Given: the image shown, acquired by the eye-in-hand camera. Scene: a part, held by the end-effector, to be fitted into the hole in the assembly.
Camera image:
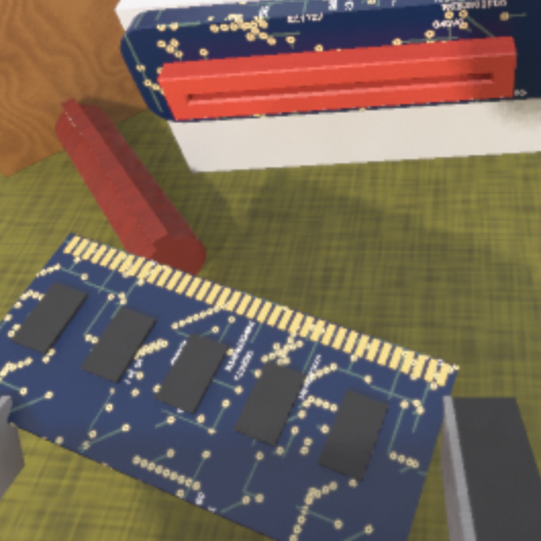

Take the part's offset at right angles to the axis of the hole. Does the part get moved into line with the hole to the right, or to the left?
right
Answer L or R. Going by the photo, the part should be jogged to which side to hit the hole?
R
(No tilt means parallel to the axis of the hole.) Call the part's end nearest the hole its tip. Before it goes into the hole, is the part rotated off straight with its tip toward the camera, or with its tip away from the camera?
It's rotated with its tip toward the camera.
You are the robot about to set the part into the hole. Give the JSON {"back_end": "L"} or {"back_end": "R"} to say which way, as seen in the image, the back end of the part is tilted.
{"back_end": "L"}
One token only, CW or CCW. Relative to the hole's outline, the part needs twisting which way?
CCW
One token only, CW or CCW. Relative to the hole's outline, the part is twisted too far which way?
CW
